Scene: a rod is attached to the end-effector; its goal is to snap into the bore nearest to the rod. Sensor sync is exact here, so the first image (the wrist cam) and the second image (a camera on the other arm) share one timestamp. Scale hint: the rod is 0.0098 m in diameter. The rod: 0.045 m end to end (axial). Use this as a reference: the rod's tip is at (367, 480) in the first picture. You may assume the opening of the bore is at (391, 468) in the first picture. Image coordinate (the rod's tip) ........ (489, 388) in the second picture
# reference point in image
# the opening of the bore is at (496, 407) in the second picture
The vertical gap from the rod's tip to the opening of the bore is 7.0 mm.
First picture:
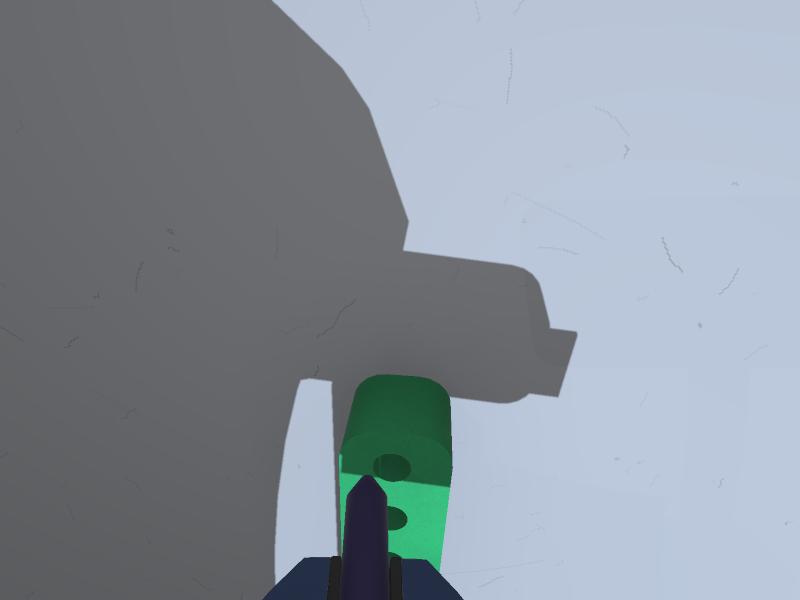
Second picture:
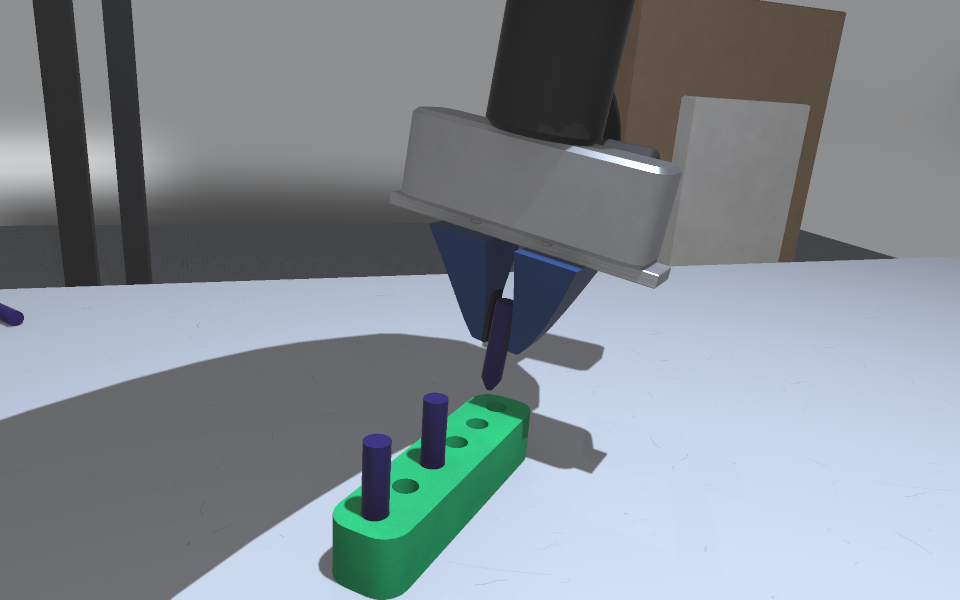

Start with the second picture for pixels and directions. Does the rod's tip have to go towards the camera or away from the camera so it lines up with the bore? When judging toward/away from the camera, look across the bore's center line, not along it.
towards
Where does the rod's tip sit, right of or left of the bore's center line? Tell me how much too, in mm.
left, 4.0 mm
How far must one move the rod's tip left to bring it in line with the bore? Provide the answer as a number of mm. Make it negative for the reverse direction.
-4.0
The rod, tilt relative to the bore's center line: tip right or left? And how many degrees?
left, 6.4 degrees
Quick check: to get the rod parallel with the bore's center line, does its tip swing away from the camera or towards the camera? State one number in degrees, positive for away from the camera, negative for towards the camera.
-1.8
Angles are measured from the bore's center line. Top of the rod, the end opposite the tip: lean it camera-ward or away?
Away
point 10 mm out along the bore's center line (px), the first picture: (388, 499)
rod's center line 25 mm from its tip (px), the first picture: (364, 578)
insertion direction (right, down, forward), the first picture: [0.07, -0.46, 0.89]
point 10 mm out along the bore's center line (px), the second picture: (497, 387)
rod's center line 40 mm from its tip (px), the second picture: (505, 311)
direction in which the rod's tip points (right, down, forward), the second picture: [-0.18, 0.92, 0.34]
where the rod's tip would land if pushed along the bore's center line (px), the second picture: (488, 401)
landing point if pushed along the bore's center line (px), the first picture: (371, 458)
